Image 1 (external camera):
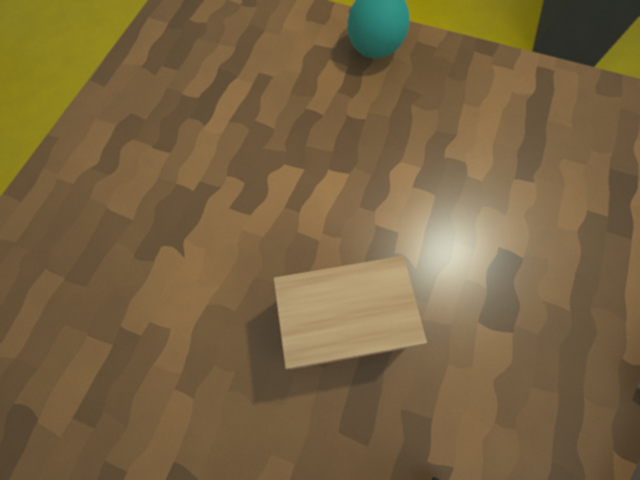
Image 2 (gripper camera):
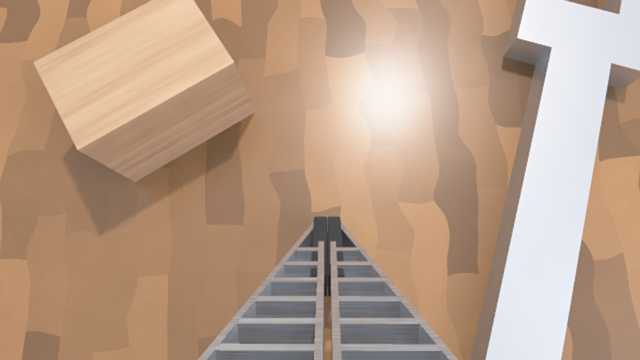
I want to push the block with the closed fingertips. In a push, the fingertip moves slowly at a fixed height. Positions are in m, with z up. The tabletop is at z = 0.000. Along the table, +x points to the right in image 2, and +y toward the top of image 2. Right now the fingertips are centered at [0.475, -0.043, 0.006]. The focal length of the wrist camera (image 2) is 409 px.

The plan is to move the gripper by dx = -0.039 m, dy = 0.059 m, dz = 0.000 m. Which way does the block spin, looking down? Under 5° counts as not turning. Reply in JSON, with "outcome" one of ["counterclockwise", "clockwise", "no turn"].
{"outcome": "counterclockwise"}
